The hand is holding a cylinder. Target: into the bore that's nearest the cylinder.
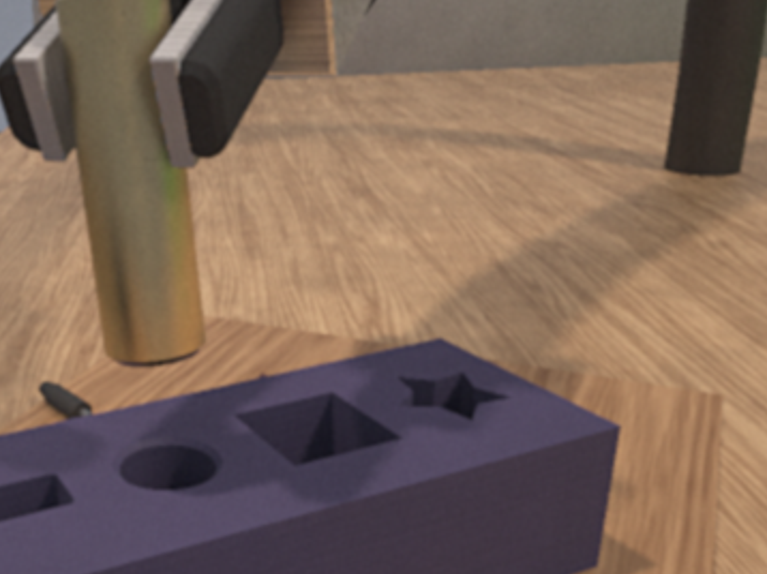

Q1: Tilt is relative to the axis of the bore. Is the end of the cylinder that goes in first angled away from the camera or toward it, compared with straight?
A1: toward

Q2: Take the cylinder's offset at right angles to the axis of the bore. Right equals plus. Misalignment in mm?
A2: -1.8 mm

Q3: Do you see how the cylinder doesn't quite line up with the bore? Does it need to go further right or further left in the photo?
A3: It needs to go further right.

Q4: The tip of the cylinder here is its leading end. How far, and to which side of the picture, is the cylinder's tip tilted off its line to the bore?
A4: 5° to the right

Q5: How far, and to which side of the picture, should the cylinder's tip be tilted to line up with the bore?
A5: 5° to the left

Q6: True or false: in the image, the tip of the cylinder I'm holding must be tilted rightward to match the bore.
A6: False

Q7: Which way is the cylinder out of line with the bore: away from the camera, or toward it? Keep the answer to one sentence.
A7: It is out of line toward the camera.

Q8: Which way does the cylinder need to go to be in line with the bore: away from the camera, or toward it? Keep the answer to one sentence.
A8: It needs to go away from the camera.
